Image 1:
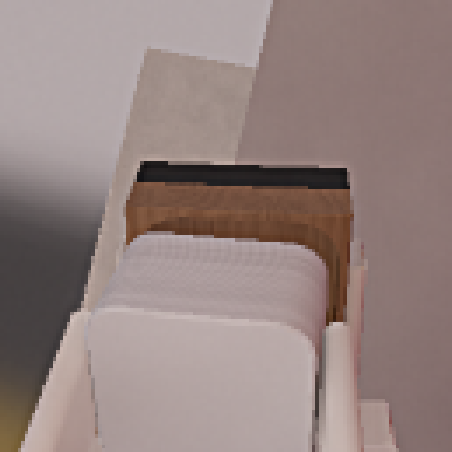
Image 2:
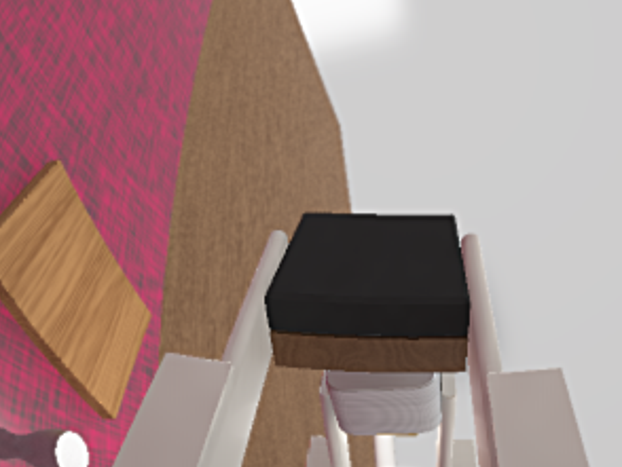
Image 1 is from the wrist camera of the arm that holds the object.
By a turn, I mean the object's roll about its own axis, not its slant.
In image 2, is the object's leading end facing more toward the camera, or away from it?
Toward
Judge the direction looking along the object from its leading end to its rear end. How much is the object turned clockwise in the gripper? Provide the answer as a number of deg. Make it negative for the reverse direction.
1
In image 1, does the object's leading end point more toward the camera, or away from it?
Away
